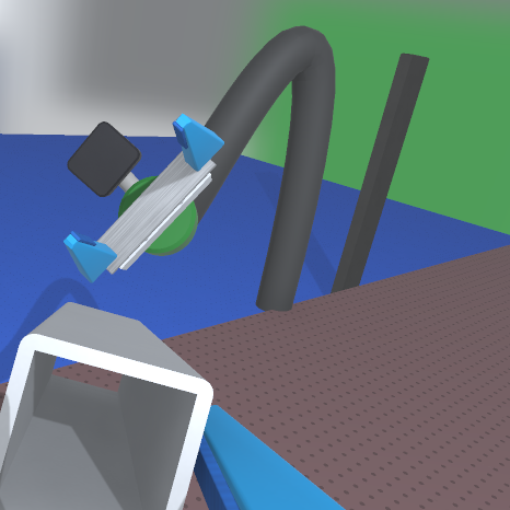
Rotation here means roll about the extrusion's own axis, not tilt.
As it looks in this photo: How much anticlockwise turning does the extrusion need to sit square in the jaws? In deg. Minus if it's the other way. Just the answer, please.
18

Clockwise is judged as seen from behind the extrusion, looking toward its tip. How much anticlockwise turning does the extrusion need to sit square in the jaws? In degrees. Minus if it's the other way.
18

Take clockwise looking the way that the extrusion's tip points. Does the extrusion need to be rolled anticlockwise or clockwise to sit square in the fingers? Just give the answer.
Anticlockwise
